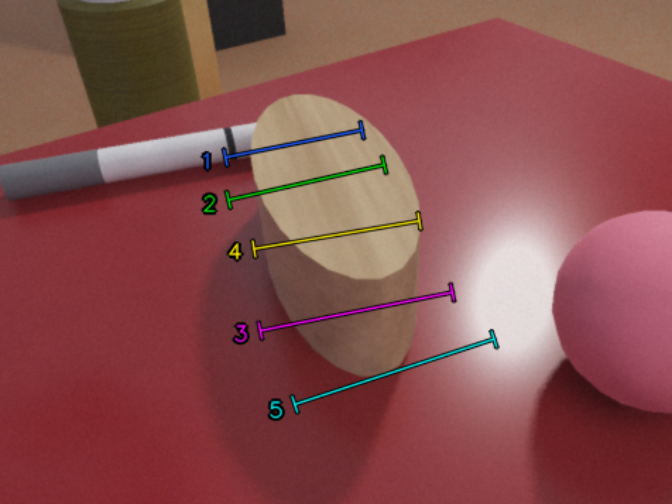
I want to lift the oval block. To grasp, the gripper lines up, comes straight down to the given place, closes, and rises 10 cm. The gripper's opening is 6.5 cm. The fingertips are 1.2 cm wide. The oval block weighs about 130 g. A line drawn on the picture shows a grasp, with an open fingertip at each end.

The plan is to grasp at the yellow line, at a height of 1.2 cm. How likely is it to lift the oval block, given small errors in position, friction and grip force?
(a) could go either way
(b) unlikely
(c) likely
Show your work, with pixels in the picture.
Open fingertips: (254, 248) and (419, 220)
Way in: clear.
The fingers overlap it by 3.0 cm from their tips.
Width at the pads: 5.1 cm
Once gripped, the pads press on it head-on.
Weight: about 130 g
Center of mass: (331, 213), 0.2 cm horizontally from the middle of where it's gripped
The pads can hold that.
Answer: c
